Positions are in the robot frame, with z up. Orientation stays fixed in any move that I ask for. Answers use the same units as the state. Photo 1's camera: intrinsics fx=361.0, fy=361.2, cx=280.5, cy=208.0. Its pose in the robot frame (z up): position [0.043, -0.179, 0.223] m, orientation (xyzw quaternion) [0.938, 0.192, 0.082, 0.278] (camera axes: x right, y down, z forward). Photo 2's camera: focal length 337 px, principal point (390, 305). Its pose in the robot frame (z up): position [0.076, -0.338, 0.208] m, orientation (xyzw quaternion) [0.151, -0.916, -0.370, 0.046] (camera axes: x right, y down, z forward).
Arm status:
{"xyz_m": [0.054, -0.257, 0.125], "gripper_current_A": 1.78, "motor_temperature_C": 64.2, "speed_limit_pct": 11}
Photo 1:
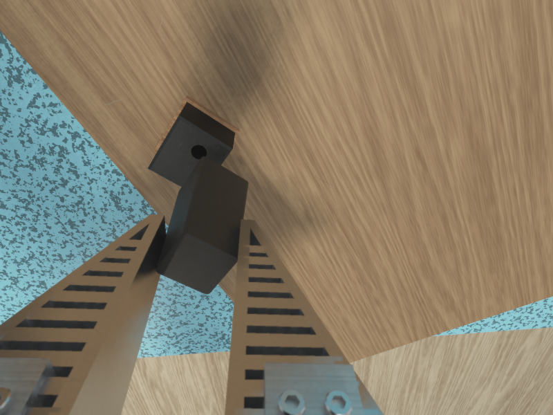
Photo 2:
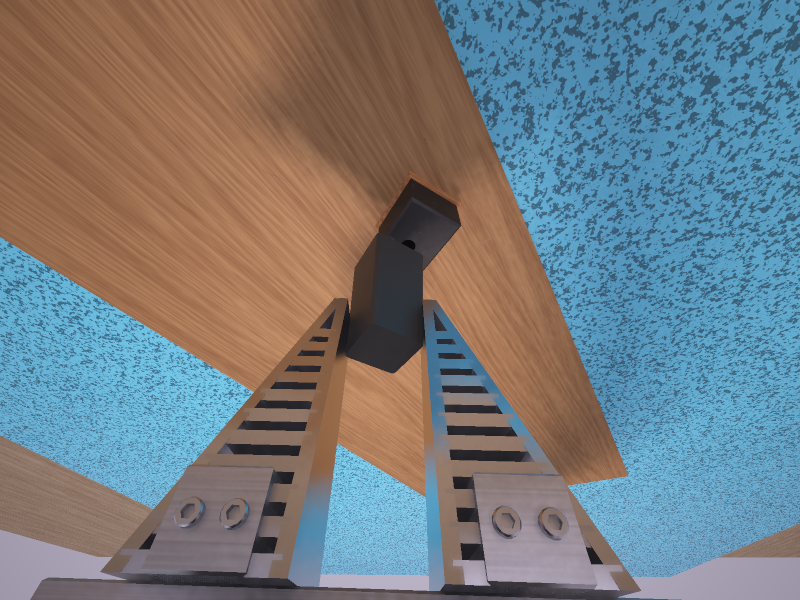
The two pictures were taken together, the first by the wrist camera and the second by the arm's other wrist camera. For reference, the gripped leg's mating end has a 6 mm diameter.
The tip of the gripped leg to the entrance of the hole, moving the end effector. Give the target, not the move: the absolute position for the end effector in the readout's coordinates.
[0.044, -0.254, 0.120]

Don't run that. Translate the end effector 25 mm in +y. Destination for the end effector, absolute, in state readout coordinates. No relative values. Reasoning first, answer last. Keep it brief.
Now at [0.054, -0.257, 0.125]
Move by [0.000, 0.025, 0.000]
x: 0.054 + 0.000 = 0.054
y: -0.257 + 0.025 = -0.232
z: 0.125 + 0.000 = 0.125
Answer: [0.054, -0.232, 0.125]
